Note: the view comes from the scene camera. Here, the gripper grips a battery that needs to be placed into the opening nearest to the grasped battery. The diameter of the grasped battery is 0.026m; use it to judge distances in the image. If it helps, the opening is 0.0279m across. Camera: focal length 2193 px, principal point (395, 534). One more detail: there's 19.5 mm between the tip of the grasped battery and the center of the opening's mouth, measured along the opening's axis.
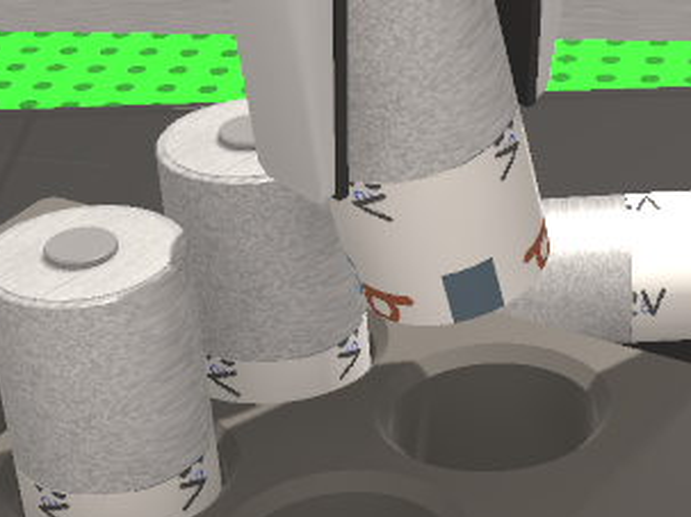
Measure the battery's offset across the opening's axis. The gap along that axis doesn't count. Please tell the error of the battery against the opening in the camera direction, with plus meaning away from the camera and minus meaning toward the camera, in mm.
+4.4 mm
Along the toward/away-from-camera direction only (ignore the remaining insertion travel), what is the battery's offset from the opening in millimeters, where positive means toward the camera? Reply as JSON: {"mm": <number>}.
{"mm": -4.4}
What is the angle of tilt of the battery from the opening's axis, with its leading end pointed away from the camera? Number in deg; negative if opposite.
9
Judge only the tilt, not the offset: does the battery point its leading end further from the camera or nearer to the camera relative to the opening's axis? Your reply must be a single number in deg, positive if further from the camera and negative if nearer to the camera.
9
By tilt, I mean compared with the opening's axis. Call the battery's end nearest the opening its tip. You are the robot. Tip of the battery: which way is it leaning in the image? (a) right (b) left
a
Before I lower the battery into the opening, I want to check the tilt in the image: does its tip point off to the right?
Yes
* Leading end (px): (452, 262)
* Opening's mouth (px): (491, 404)
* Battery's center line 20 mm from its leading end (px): (417, 136)
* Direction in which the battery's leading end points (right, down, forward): [0.23, 0.69, 0.69]
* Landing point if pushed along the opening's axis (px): (459, 389)
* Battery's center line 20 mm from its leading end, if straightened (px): (443, 120)
